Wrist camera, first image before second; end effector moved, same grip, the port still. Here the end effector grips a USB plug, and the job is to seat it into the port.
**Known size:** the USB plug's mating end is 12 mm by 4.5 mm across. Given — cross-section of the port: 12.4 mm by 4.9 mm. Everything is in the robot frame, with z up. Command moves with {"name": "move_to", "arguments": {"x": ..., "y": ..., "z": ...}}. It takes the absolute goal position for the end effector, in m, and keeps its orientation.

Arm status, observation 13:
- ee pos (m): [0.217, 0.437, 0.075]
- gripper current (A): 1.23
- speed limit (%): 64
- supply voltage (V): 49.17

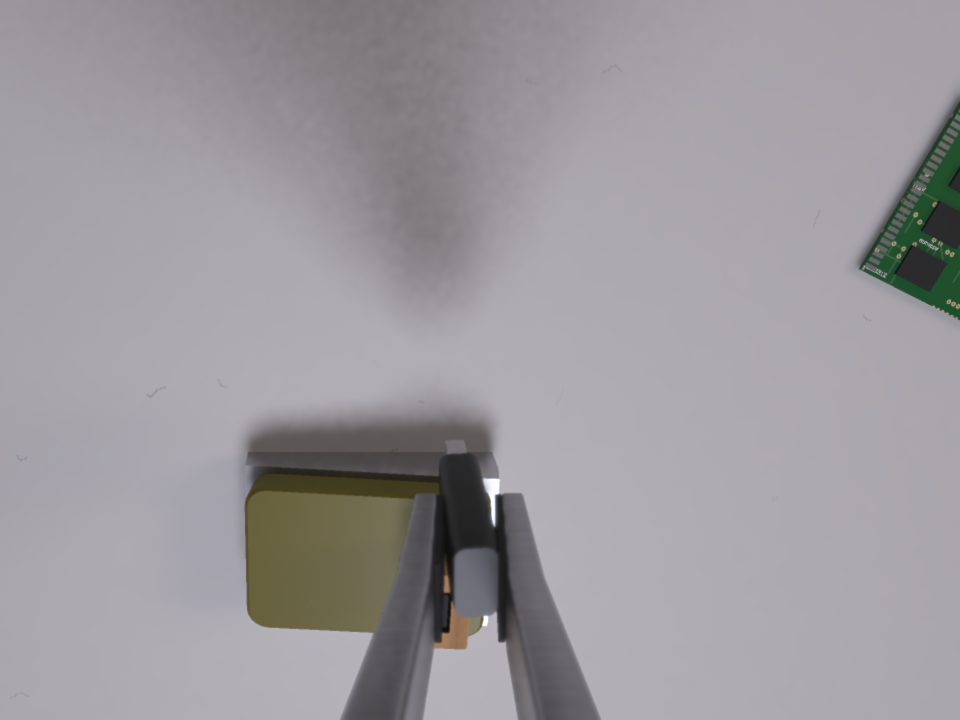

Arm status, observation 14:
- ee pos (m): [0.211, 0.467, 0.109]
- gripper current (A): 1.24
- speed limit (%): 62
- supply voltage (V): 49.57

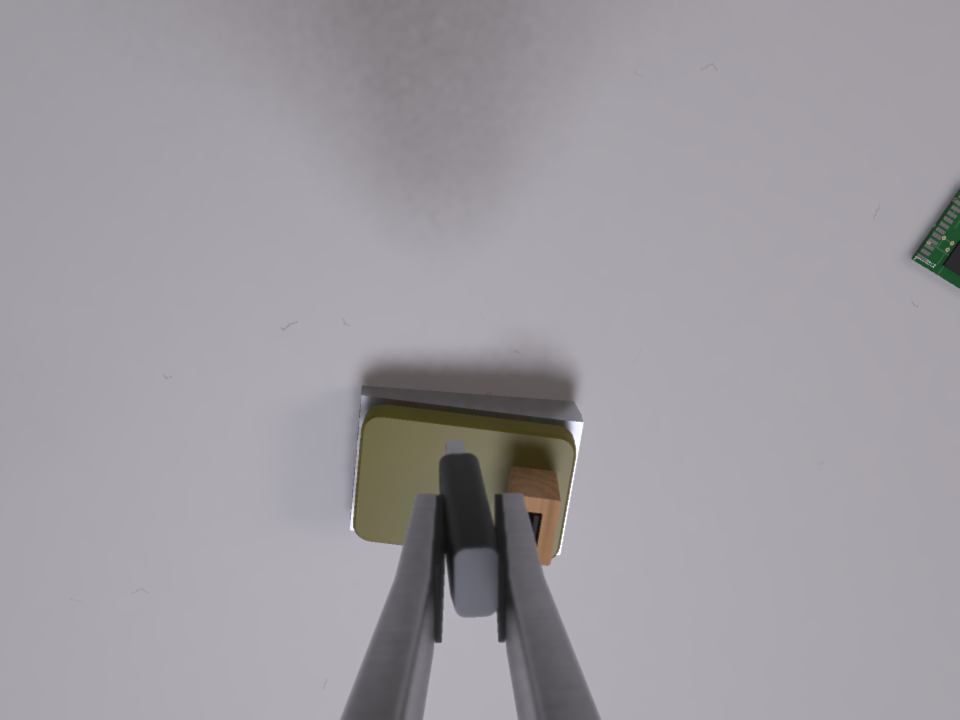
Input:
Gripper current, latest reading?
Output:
1.24 A

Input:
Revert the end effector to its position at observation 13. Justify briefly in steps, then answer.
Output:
Now at [0.211, 0.467, 0.109]
Move by [0.006, -0.030, -0.034]
x: 0.211 + 0.006 = 0.217
y: 0.467 - 0.030 = 0.437
z: 0.109 - 0.034 = 0.075
So: {"name": "move_to", "arguments": {"x": 0.217, "y": 0.437, "z": 0.075}}
